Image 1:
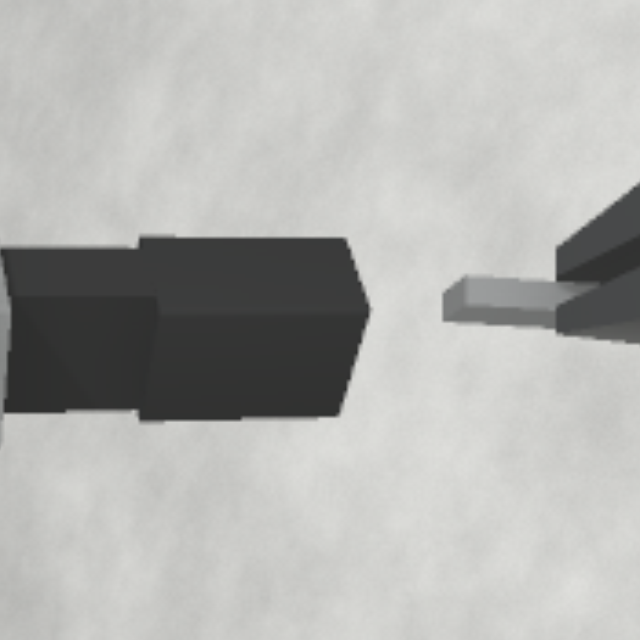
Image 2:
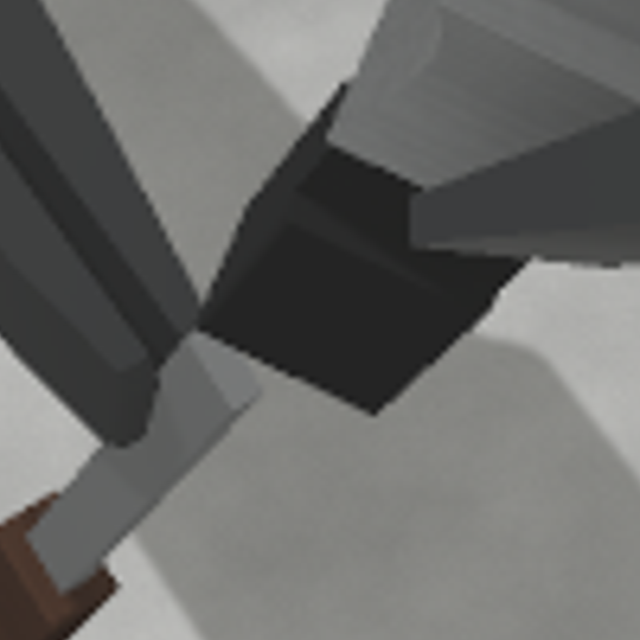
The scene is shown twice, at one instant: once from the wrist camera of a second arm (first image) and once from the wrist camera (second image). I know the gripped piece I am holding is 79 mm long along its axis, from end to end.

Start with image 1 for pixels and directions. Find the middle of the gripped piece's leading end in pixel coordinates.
[342, 328]
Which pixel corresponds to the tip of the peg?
[453, 298]
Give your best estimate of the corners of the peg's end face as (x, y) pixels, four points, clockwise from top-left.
[442, 293], [465, 275], [465, 304], [442, 321]
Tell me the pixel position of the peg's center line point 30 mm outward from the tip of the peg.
[161, 279]
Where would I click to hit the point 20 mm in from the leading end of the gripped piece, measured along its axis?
[147, 331]
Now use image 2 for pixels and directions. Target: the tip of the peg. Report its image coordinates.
[225, 364]
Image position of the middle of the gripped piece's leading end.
[312, 309]
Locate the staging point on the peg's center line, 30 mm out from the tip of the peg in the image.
[338, 235]
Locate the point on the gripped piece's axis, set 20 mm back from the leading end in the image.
[412, 200]
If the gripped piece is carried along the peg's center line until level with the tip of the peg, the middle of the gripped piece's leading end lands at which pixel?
[271, 354]
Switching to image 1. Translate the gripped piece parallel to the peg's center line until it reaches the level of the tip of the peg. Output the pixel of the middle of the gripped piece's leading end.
[449, 335]
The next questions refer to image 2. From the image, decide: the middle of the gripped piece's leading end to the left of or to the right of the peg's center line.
Right
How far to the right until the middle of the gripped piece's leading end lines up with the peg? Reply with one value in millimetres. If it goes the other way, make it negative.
-3.5
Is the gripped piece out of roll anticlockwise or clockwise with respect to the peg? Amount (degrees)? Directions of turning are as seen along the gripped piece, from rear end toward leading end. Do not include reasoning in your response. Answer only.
34 degrees anticlockwise
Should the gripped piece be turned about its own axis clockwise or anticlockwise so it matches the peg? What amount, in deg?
34 degrees clockwise
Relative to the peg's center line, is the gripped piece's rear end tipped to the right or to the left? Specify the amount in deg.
3 degrees right
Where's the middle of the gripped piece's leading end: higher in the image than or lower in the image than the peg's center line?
Higher
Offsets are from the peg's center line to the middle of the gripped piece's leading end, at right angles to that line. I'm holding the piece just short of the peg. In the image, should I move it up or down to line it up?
down
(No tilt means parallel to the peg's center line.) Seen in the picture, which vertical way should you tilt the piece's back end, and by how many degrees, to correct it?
Down, 3°
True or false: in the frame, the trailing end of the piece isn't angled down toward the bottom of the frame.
True
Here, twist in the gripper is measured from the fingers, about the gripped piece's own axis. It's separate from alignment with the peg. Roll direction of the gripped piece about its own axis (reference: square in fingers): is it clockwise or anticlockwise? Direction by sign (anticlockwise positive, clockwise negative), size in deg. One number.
-24
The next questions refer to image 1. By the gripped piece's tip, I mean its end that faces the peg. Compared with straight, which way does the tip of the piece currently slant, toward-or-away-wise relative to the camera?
Away from the camera
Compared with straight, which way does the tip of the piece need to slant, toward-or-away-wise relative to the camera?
Toward the camera
